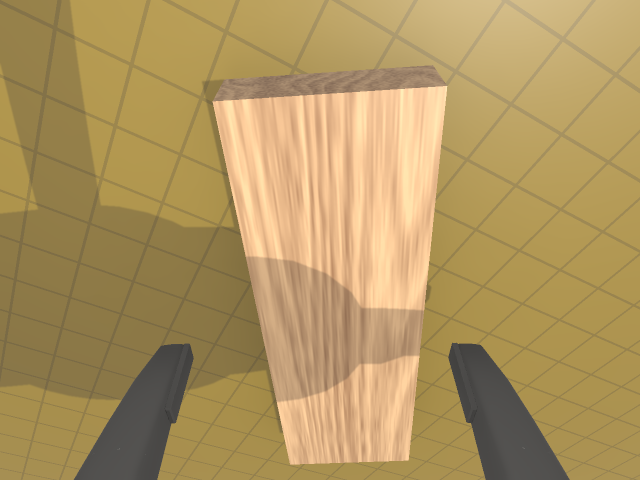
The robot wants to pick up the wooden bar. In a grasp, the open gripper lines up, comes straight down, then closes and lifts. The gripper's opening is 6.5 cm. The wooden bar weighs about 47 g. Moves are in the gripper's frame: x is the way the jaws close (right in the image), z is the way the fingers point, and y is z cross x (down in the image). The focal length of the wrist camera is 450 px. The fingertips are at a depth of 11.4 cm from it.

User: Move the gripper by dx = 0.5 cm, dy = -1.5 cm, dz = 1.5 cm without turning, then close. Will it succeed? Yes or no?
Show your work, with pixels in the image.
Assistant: Open fingertips: [213, 265] and [463, 264]
Their height above the table: 0.7 cm
Way in: clear.
The fingers overlap it by 0.7 cm from their tips.
Width at the pads: 4.3 cm
Once gripped, the pads press on it head-on.
Weight: about 47 g
Center of mass: [341, 321], 2.1 cm horizontally from the middle of where it's gripped
The pads can hold that.
Answer: Yes

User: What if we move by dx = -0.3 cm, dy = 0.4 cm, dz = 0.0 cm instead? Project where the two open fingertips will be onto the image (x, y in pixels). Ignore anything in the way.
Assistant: [181, 359] and [434, 358]
